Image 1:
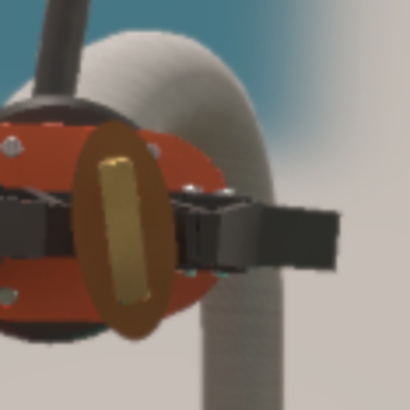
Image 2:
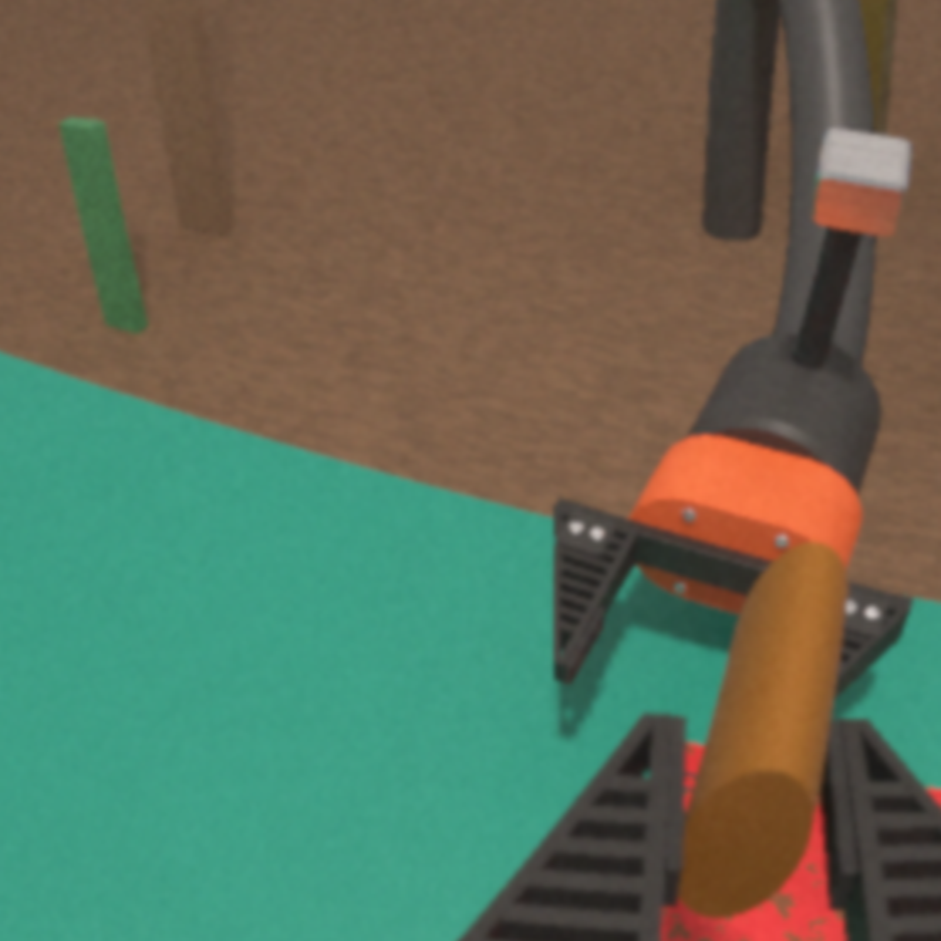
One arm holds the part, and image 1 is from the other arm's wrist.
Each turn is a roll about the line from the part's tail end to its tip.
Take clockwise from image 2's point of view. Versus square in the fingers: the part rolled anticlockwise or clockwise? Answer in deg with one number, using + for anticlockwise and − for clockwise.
-10
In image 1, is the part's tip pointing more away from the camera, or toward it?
Toward
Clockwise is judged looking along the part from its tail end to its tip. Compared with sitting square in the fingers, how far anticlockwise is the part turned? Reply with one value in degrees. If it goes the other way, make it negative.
-10
